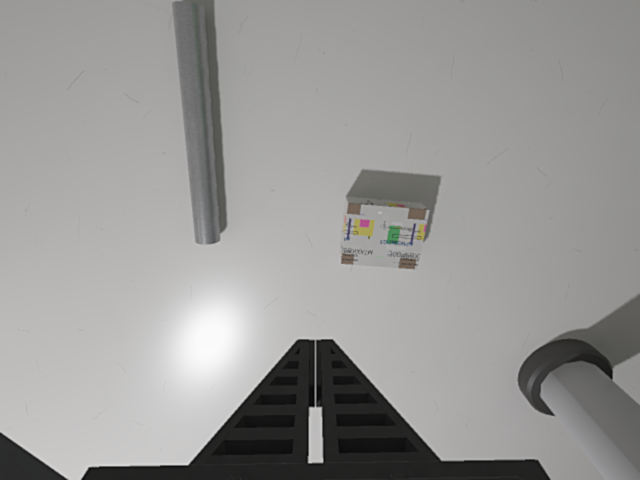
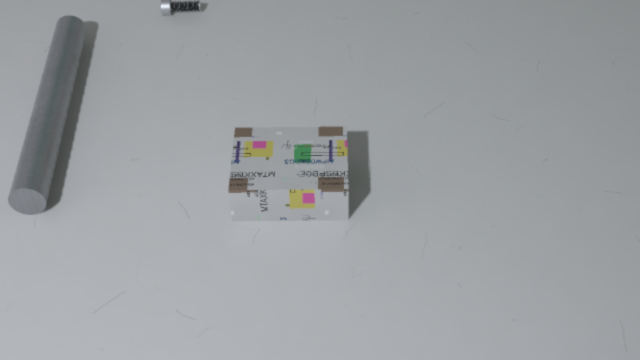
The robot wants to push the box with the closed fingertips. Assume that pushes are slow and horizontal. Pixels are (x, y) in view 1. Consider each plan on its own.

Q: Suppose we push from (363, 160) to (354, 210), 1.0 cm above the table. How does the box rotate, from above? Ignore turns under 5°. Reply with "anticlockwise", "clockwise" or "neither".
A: anticlockwise

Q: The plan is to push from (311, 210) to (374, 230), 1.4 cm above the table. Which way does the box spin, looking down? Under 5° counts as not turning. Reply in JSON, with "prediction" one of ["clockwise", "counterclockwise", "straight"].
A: {"prediction": "straight"}

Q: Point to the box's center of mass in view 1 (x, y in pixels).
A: (381, 232)

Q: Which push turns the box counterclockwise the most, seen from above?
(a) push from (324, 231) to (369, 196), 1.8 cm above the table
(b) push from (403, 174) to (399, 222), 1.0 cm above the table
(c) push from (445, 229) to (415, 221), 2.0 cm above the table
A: (c)
